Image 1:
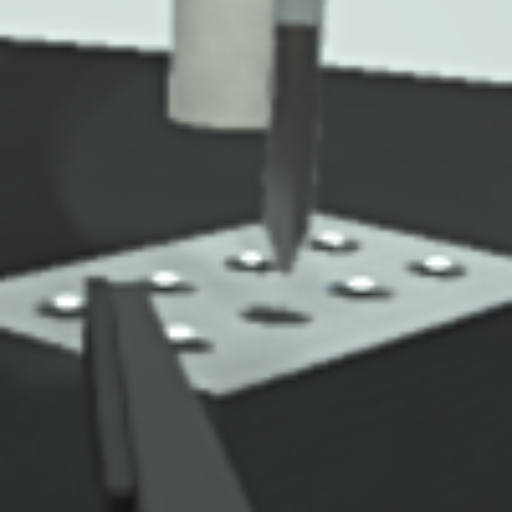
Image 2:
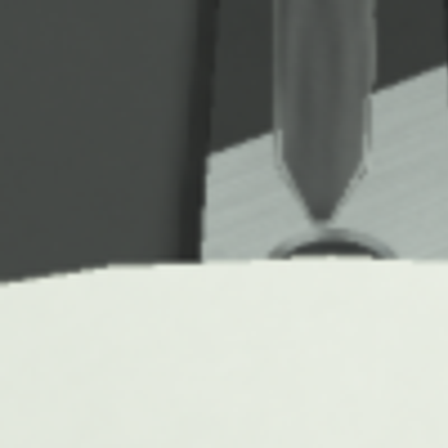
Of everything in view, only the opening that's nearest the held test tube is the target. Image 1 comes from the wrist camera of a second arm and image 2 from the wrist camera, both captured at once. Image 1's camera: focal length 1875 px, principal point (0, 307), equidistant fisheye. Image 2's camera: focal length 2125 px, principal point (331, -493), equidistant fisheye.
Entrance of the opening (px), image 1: (275, 314)
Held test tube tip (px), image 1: (284, 274)
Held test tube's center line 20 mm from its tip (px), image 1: (291, 166)
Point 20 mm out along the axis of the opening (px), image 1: (281, 207)
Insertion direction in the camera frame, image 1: [-0.02, 0.96, 0.27]
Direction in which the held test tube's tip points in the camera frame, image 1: [-0.02, 0.96, 0.27]
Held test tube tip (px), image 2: (321, 221)
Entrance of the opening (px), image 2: (333, 276)
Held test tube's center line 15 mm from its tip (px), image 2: (323, 108)
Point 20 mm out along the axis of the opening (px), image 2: (335, 131)
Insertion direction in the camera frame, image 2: [-0.01, 0.91, 0.41]
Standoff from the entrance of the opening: 7.6 mm
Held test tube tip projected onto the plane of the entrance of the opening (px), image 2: (320, 274)
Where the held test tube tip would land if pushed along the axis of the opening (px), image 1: (282, 314)
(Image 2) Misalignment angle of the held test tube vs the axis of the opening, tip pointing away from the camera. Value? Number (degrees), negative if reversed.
0
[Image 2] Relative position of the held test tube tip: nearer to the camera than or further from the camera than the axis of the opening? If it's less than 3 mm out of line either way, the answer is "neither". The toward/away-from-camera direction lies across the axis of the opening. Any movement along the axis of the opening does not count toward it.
neither
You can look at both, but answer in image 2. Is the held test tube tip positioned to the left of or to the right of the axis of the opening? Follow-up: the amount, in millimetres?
Left, 1.3 mm
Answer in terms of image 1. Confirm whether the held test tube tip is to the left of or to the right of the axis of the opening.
Right
